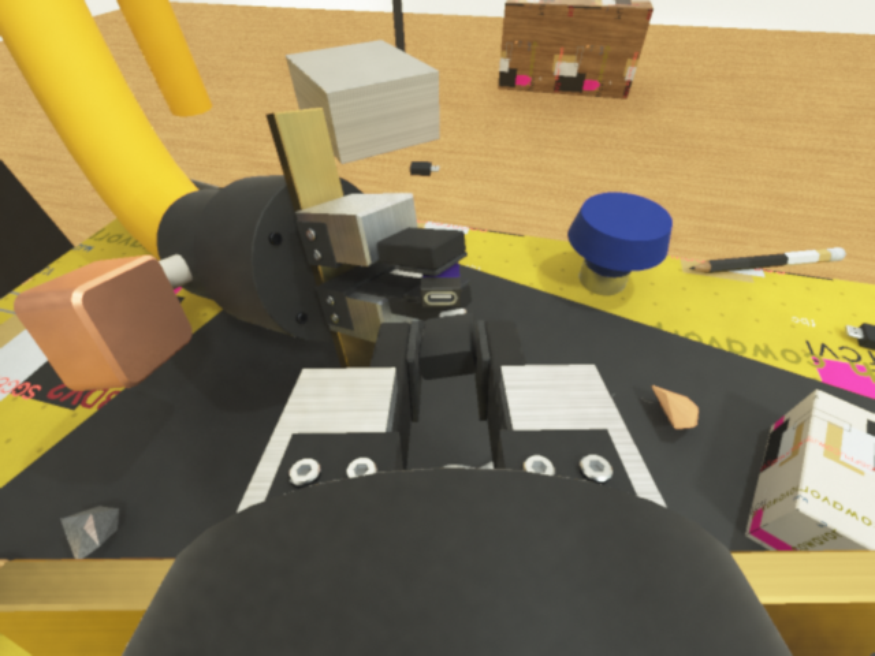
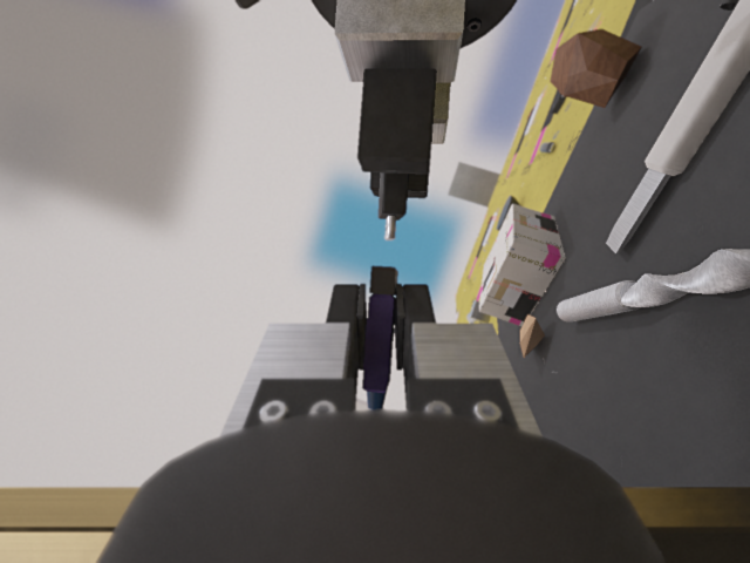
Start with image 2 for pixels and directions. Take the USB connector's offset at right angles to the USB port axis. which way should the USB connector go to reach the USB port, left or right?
left
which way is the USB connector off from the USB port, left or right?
right
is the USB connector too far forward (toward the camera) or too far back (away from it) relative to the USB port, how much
too far back, 3.7 mm
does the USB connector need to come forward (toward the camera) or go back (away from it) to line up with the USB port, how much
forward, 3.7 mm
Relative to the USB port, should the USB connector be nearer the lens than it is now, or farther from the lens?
Nearer
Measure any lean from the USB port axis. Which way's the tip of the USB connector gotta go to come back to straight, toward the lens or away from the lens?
Toward
